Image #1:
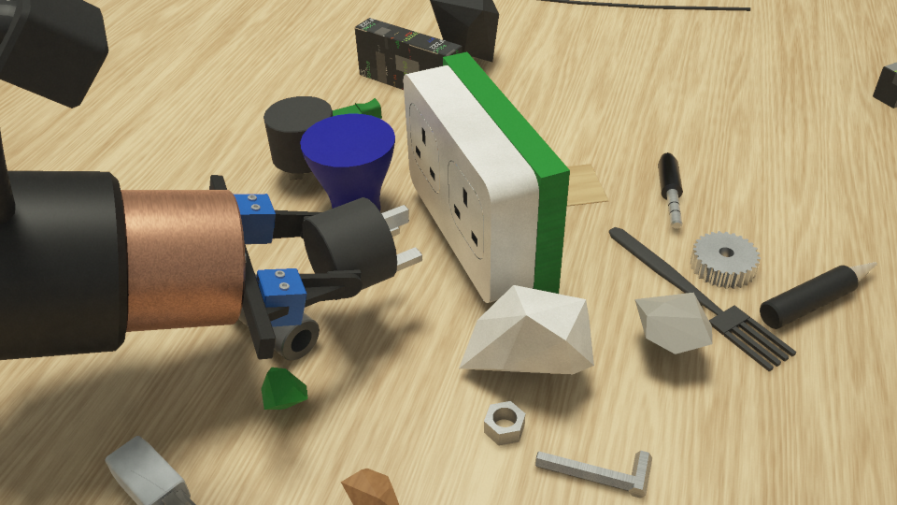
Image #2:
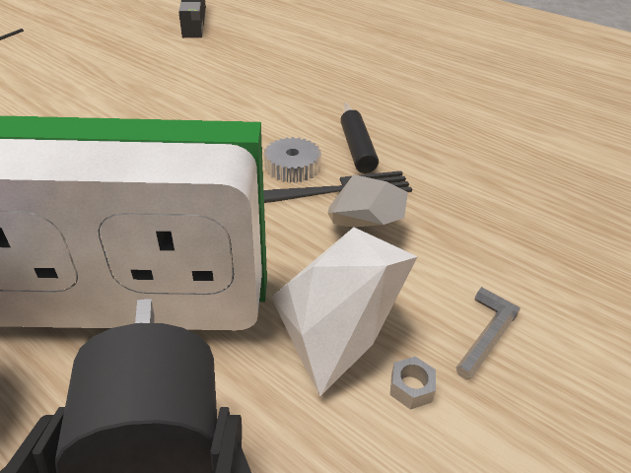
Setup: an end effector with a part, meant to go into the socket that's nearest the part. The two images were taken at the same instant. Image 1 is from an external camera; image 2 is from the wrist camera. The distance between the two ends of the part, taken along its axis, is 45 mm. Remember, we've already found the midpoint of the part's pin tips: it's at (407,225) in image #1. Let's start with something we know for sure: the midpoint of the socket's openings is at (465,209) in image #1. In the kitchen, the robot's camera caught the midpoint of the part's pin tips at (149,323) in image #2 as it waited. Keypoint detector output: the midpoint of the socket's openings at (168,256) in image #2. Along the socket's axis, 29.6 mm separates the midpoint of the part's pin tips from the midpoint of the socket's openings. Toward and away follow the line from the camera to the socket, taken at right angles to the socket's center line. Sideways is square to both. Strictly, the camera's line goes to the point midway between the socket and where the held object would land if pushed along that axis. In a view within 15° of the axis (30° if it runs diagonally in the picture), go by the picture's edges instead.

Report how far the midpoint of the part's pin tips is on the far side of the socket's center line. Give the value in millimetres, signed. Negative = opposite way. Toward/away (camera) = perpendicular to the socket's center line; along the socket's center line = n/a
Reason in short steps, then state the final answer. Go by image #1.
Image #1: tip at (407,225), socket at (465,209)
Image #2: tip at (149,323), socket at (168,256)
Let g be the gap along the axis, d the offset away from image #1's camera, and s the offset downward in image #1
s ≈ 0.0 mm
In image #1 it looks 28.3 mm out along the axis: 0.96 g + 0.29 d = 28.3
In image #2 it looks 0.0 mm across the axis (right is positive): -0.49 d + 0.87 s = 0.0
Solving: g = 29.5 mm, d = 0.0 mm
Answer: 0.0
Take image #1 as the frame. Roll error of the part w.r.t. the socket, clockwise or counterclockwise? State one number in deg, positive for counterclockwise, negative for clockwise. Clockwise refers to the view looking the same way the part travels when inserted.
-3
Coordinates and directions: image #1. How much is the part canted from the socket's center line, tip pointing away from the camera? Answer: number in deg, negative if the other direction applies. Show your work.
If it were straight, the part would be seen about 77° from end-on
It's seen about 69° from end-on
Its back end leans 77 - 69 = 8° toward the camera, so its tip points away from the camera
Answer: +8
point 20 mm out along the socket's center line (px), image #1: (426,220)
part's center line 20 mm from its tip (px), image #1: (370,240)
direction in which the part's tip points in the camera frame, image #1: [0.85, -0.36, 0.40]
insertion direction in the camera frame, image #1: [0.93, -0.26, 0.26]
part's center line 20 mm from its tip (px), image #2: (145,378)
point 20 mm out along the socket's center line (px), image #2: (156,299)
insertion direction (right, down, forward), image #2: [0.00, -0.65, 0.76]
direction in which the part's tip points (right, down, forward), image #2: [-0.18, -0.63, 0.75]
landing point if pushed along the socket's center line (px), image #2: (168,256)
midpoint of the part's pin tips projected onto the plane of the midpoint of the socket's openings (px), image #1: (465,209)
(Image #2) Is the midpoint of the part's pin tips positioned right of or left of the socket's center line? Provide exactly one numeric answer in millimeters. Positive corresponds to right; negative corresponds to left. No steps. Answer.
0.0
